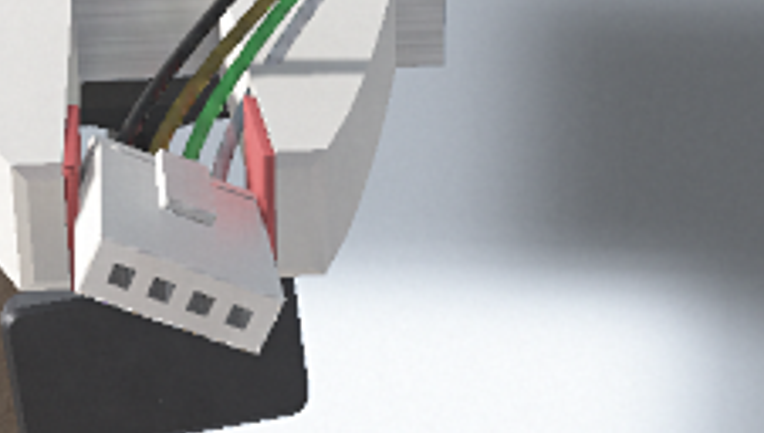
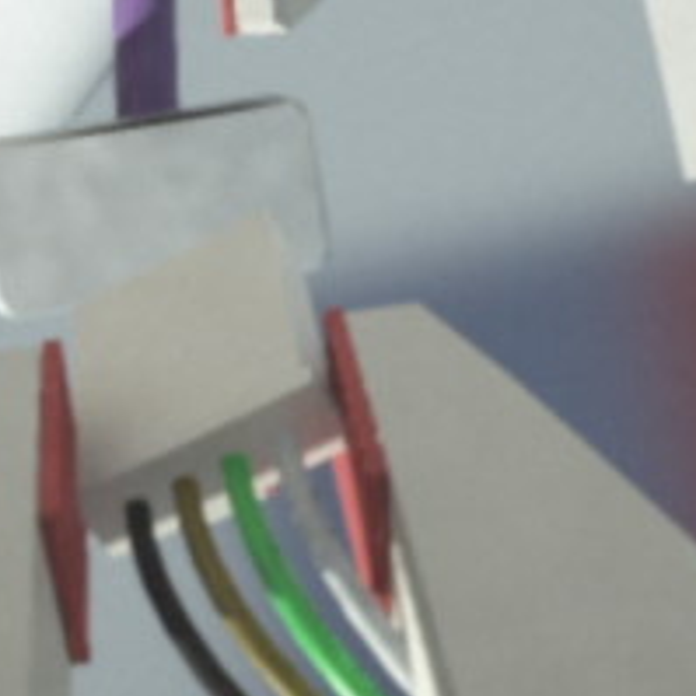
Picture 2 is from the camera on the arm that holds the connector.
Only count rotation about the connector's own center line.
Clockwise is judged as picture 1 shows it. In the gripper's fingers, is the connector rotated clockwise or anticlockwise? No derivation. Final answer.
clockwise
